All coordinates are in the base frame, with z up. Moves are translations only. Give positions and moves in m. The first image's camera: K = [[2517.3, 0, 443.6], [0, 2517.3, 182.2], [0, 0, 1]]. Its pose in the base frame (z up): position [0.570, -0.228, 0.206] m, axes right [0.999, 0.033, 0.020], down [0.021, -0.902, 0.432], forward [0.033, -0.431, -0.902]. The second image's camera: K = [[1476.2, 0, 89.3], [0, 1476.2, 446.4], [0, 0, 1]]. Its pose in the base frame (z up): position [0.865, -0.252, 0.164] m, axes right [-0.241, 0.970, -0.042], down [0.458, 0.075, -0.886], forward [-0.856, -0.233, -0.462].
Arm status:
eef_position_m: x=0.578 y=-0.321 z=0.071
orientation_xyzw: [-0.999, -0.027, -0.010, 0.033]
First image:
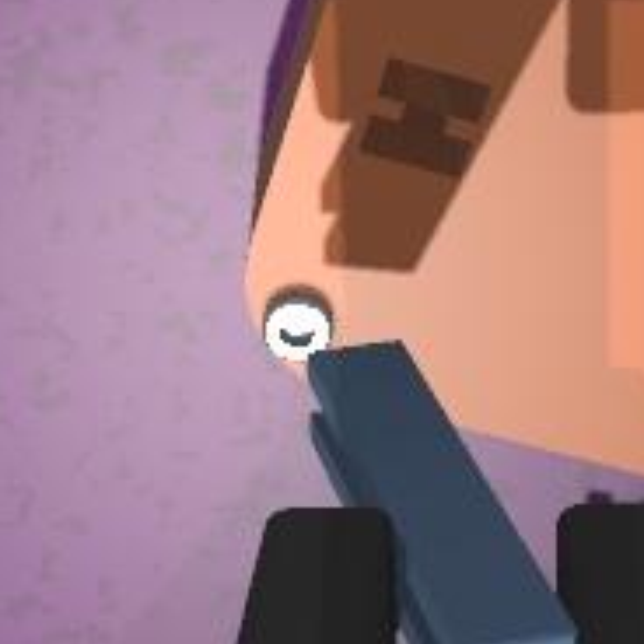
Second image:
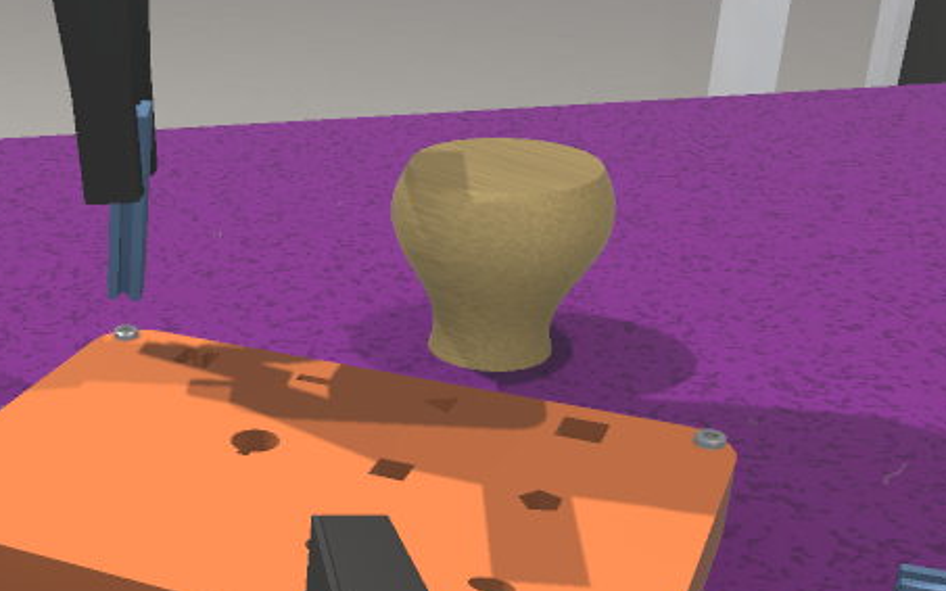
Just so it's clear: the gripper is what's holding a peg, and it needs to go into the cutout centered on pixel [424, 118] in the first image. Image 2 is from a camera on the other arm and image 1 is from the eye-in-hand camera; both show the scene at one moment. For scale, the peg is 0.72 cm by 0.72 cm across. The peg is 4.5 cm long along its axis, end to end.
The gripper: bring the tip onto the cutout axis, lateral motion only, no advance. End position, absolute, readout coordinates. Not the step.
x=0.583 y=-0.305 z=0.071
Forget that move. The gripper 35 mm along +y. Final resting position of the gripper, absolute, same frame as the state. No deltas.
x=0.578 y=-0.286 z=0.071
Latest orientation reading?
[-0.999, -0.027, -0.010, 0.033]
